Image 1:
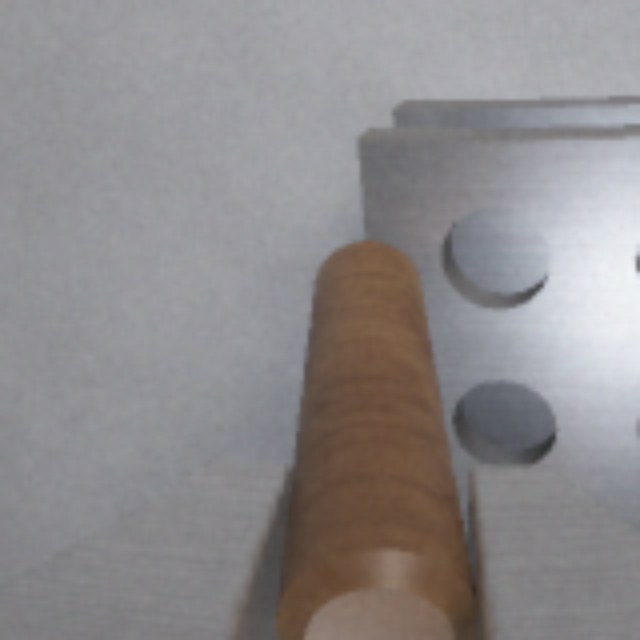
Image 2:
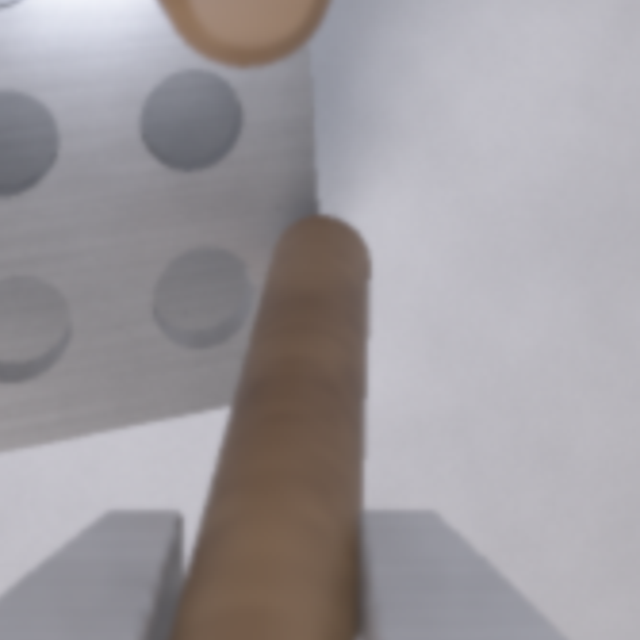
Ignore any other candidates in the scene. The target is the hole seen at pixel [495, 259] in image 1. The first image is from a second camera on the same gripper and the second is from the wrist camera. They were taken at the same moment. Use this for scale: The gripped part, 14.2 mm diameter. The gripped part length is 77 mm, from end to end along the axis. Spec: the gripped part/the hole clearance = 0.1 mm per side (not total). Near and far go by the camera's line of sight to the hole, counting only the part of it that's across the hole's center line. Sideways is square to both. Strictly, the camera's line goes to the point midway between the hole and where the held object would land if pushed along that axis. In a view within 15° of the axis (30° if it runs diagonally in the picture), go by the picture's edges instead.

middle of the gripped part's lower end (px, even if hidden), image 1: [367, 285]
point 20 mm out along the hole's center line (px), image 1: [462, 321]
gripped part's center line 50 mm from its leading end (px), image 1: [372, 464]
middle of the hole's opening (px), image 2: [204, 297]
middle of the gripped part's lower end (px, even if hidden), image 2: [322, 257]
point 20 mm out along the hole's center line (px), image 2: [223, 366]
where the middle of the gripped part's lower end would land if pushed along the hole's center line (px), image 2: [319, 252]
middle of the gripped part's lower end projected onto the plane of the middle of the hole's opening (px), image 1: [371, 281]
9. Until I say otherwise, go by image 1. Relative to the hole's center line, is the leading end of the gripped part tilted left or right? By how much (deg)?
left, 13°
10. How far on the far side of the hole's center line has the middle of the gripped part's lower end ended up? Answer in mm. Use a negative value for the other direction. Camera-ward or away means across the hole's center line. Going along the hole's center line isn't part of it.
13
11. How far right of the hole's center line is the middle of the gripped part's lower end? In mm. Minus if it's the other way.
-12
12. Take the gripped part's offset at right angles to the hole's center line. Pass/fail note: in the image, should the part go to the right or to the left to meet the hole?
To the right
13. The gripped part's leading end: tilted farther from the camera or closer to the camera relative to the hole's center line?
farther
